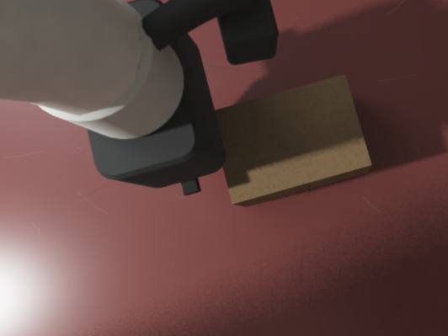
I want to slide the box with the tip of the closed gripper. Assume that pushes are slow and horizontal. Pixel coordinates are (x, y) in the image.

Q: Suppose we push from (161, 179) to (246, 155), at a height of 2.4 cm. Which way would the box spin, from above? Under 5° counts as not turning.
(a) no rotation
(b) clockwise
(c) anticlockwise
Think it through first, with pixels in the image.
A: In the image, it goes mostly right.
The center of mass is at (292, 144).
The push's line passes through the center of mass.
Pushing right, through the center of mass, slides it with almost no turn.
Answer: a
